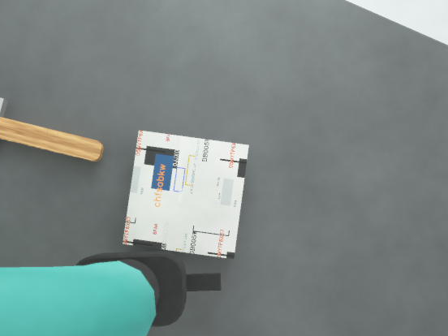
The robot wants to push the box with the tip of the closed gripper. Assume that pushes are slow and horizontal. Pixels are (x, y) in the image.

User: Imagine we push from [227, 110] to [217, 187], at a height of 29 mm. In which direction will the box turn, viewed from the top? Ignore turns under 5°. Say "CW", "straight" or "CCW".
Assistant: CW
